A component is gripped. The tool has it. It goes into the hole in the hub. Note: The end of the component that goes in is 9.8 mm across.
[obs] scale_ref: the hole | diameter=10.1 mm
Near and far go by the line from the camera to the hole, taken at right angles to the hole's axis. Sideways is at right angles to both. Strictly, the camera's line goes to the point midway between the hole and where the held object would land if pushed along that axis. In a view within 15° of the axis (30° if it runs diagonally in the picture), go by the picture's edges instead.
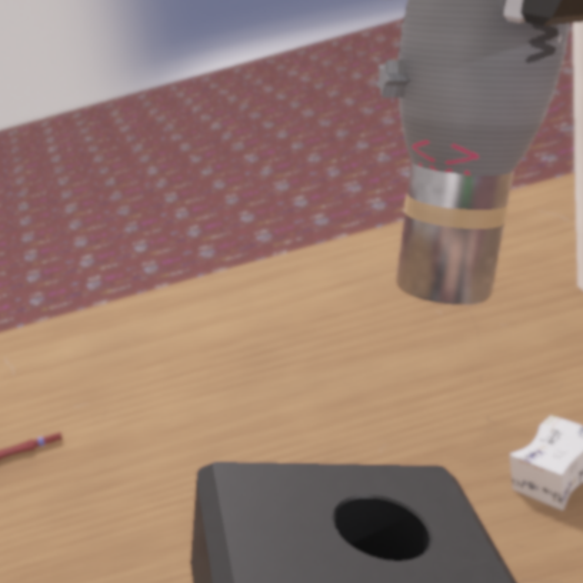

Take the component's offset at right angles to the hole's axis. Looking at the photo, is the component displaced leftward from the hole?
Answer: No

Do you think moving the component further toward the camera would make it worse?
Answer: No

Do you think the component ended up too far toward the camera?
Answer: No

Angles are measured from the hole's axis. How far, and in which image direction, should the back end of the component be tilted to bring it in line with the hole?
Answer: 2° to the right

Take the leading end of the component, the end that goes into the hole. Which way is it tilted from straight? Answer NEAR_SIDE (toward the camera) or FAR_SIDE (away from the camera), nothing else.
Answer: NEAR_SIDE
